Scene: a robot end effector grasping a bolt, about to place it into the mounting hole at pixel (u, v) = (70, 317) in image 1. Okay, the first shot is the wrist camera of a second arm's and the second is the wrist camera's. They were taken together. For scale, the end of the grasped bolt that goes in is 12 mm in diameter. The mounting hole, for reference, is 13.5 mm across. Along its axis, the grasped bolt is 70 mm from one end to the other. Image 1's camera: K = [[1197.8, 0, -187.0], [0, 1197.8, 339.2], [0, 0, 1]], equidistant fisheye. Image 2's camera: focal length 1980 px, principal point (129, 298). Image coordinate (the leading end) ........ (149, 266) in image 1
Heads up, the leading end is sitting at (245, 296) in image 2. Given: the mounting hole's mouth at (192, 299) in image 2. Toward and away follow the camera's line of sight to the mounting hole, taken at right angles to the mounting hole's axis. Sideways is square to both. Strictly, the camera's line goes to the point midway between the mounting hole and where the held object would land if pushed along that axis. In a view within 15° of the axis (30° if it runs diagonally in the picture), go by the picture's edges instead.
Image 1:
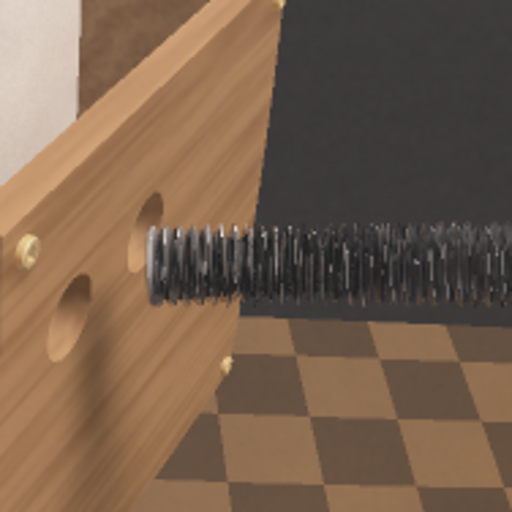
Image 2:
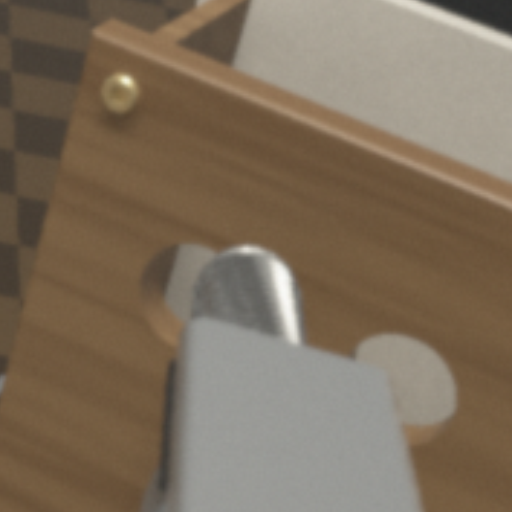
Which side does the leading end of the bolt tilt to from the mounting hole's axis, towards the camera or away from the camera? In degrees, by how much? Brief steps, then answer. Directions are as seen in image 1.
If it were straight, the bolt would be seen about 73° from end-on
It's seen about 83° from end-on
Its rear end leans 83 - 73 = 10° away from the camera, so its leading end points towards the camera
=> Towards, 10 degrees

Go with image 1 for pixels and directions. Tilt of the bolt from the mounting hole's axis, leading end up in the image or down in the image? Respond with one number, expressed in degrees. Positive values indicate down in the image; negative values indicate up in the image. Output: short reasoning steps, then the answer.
Leading end at (149, 266)
30 mm back along its center line: (359, 264)
If it were straight, that would be at (346, 337)
The difference has a component of 74.7 px up in the image
At about 7.3 px/mm, that's 74.7 / 7.3 = 10.2 mm
Its rear end leans asin(10.2 / 30) = 20° that way, so its leading end points down in the image
=> 20

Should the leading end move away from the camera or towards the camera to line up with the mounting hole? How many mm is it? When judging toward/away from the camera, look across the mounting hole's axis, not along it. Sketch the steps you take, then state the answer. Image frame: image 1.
Image 1: leading end at (149, 266), mounting hole at (70, 317)
Image 2: leading end at (245, 296), mounting hole at (192, 299)
Let g be the gap along the axis, d the offset away from image 1's camera, and s the offset downward in image 1
s ≈ -10.8 mm
In image 1 it looks 8.2 mm out along the axis: 0.94 g + 0.34 d + 0.01 s = 8.2
In image 2 it looks 3.7 mm across the axis (down is positive): 0.98 d - 0.21 s = 3.7
Solving: g = 8.3 mm, d = 1.5 mm
=> Towards, 1.5 mm

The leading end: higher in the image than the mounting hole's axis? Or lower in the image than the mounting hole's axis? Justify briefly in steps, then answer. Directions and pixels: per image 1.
Leading end at (149, 266), mounting hole at (70, 317)
Gap along the axis ≈ 8.3 mm
Pushed straight in, it lands at (98, 248)
Its miss has a component of 74.9 px up in the image
Scale that way ≈ 6.92 px/mm
Offset = 74.9 / 6.92 = 10.8 mm
=> Higher
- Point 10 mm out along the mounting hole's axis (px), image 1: (132, 341)
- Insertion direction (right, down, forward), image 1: [-0.79, -0.34, 0.52]
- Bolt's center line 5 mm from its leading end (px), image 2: (246, 311)
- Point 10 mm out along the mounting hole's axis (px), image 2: (158, 330)
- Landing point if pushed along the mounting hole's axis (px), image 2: (272, 270)

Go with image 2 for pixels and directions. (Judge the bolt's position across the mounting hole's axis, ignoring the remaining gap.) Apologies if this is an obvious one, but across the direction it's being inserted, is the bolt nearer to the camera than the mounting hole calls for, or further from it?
nearer

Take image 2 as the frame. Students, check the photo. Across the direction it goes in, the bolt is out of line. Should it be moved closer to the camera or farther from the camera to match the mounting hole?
Farther
